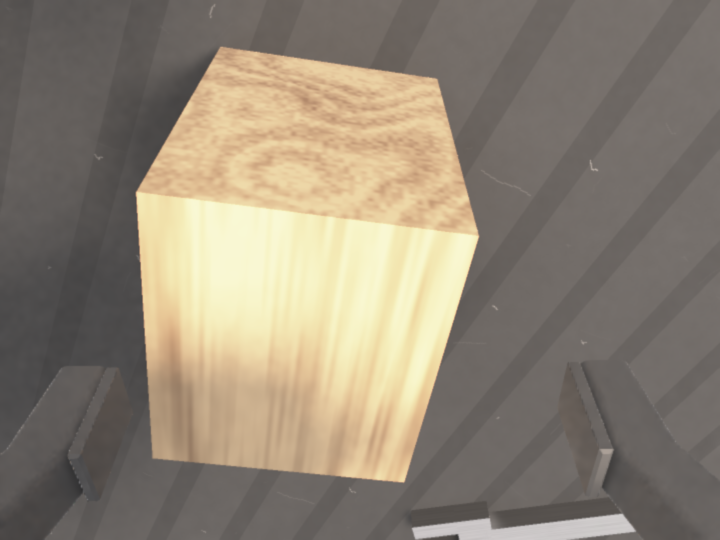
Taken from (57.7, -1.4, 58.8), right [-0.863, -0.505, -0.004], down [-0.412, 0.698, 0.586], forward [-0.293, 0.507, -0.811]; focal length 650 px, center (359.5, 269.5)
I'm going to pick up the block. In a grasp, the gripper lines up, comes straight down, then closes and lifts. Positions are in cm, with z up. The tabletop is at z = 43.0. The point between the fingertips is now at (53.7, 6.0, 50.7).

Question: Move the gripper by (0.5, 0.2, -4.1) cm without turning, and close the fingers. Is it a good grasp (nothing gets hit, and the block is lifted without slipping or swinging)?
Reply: Yes.

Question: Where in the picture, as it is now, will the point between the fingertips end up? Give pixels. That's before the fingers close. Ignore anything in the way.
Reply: (323, 249)

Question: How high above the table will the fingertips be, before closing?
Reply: 3.5 cm

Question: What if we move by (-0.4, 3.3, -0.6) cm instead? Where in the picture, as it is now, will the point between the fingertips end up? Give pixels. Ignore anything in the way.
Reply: (285, 468)

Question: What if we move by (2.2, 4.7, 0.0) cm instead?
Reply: (136, 487)

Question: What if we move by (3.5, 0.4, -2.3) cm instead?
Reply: (179, 246)

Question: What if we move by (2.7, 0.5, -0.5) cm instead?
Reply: (197, 326)
